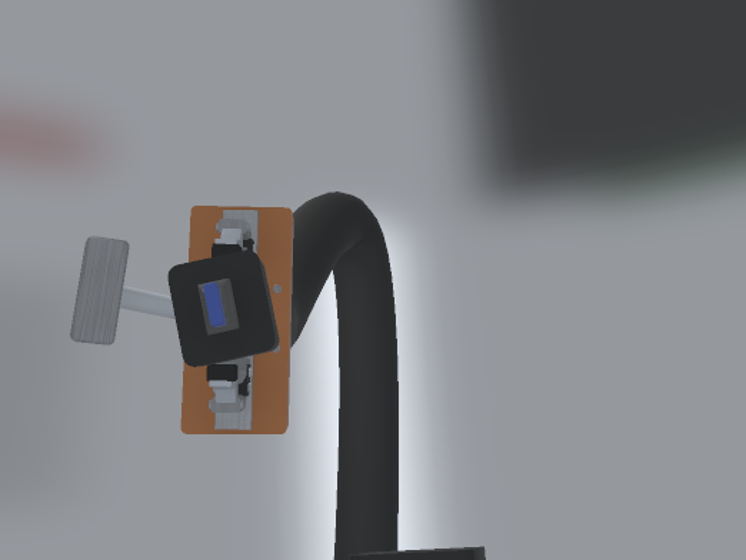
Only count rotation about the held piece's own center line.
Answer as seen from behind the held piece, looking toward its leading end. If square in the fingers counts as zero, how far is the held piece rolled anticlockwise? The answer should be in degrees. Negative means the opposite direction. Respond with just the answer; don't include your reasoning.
-13
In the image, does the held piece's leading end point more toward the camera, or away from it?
Toward
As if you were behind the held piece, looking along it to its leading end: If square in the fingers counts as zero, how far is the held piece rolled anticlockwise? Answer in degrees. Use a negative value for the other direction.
-13
